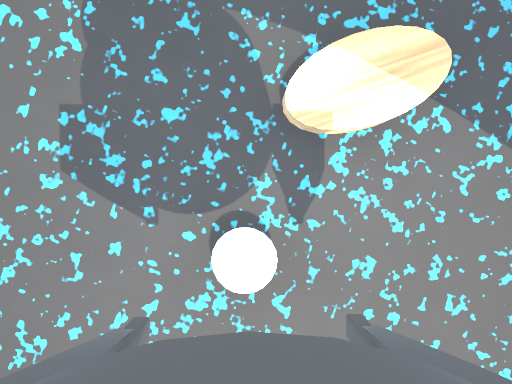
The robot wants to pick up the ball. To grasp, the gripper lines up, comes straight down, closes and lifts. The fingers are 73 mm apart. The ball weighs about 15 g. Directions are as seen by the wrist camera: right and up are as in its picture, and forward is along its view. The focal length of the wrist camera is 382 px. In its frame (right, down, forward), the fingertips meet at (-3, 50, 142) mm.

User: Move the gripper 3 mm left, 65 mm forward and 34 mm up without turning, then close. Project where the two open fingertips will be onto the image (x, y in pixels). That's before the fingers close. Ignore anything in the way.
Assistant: (177, 222) and (312, 221)

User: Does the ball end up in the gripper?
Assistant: No.
